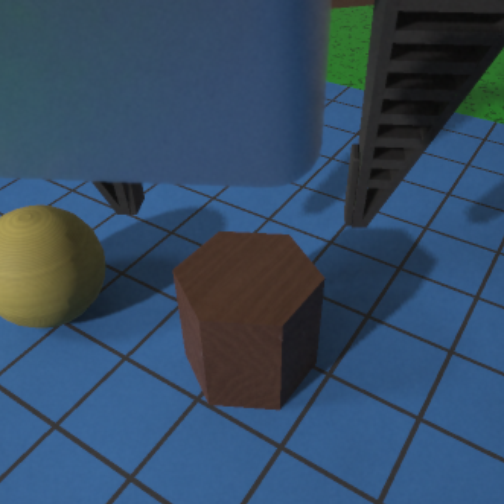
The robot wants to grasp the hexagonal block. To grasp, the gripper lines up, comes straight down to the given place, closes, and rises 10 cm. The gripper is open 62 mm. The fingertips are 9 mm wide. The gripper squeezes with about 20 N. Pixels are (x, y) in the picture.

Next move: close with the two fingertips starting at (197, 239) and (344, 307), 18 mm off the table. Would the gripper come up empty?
Yes
